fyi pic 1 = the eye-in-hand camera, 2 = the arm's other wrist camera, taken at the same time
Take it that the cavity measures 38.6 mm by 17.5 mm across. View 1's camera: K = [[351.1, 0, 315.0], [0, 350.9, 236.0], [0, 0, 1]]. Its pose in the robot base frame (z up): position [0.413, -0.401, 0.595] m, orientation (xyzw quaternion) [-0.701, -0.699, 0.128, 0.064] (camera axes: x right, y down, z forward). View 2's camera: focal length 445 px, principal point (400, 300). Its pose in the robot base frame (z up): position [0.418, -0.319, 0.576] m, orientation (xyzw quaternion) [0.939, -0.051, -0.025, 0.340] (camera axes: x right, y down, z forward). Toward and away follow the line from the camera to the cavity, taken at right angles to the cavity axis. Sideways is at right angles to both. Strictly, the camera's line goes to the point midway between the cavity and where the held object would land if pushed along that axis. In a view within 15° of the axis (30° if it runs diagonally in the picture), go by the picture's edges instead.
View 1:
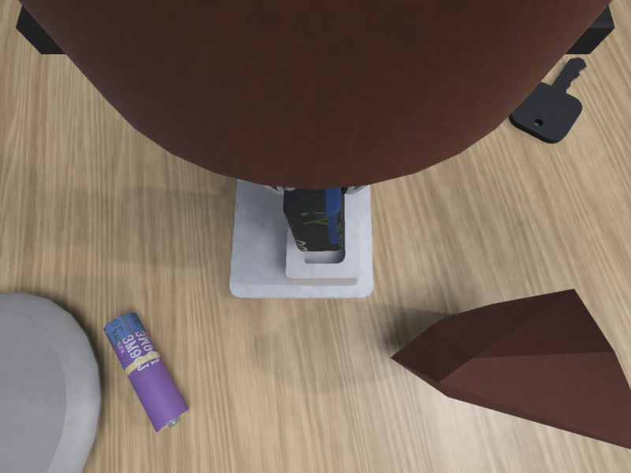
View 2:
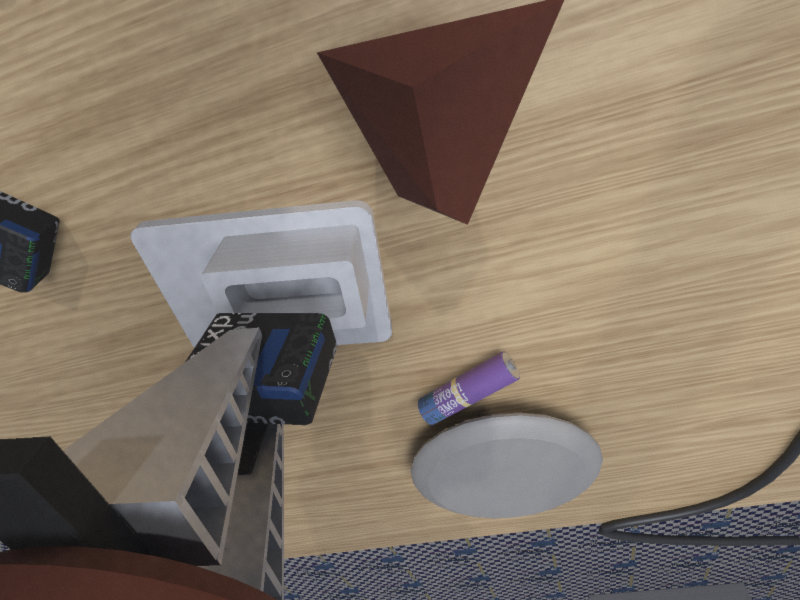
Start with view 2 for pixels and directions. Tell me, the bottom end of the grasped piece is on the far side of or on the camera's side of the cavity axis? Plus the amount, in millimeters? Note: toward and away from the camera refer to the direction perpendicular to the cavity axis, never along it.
0 mm

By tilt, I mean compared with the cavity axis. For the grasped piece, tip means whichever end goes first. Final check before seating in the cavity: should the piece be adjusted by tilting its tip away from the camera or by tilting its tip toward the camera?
It should be adjusted by tilting its tip 4° away from the camera.

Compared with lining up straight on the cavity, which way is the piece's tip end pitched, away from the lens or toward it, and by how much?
Toward the lens, 4°

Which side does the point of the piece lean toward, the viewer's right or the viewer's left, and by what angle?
The viewer's right, 6°

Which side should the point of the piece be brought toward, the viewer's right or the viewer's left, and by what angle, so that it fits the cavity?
The viewer's left, 6°
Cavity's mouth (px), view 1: (322, 216)
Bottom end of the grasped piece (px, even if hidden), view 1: (320, 204)
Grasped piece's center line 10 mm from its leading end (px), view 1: (317, 190)
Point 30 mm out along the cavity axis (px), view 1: (316, 186)
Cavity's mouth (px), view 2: (286, 301)
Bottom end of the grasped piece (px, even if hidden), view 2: (277, 330)
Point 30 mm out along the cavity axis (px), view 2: (264, 369)
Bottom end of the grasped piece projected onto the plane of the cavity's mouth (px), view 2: (286, 301)
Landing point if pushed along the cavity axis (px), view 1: (323, 216)
